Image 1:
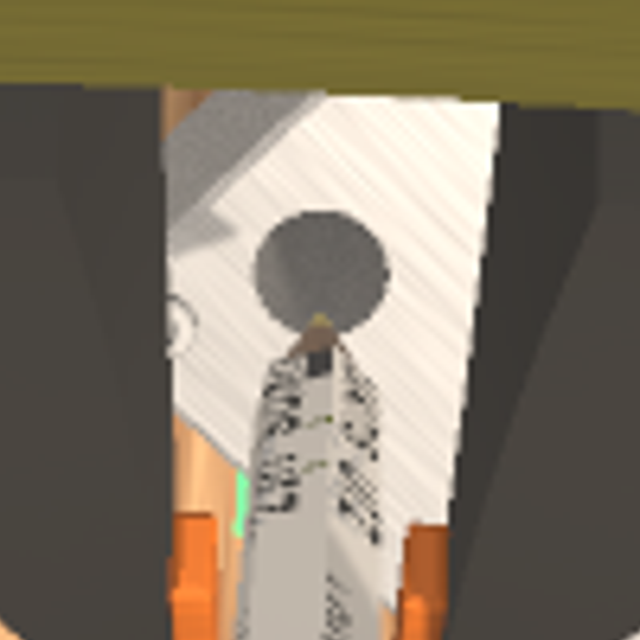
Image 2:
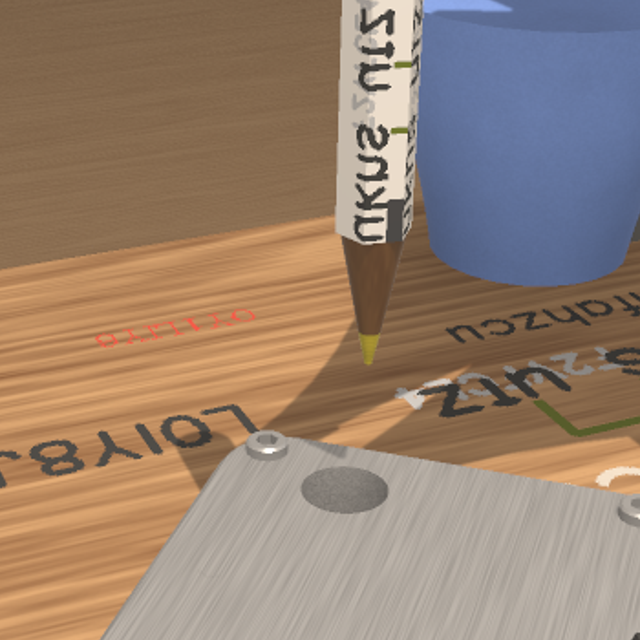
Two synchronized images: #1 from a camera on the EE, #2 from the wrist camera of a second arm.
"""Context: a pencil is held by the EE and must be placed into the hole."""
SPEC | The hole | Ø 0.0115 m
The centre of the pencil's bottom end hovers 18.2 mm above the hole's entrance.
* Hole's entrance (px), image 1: [321, 273]
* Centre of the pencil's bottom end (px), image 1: [320, 319]
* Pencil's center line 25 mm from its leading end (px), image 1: [315, 441]
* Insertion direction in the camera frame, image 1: [0.02, -0.48, 0.88]
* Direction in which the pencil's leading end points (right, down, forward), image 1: [0.02, -0.48, 0.88]
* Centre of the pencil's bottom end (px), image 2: [368, 362]
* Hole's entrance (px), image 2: [344, 489]
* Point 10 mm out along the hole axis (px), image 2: [347, 423]
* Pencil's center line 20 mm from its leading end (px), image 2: [374, 214]
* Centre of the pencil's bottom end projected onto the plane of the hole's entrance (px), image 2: [362, 485]
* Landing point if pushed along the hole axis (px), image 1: [324, 244]
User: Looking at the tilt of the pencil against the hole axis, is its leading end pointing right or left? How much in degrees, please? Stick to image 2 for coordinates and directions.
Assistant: 0.0°
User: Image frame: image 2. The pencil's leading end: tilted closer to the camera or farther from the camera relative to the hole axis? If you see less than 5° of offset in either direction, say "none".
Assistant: none
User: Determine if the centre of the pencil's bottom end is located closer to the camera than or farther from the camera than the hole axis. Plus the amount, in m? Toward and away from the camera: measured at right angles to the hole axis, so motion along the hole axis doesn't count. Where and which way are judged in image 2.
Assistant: 0.001 m farther
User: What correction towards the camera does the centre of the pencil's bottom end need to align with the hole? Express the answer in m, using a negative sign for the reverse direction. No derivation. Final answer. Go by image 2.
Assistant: 0.001
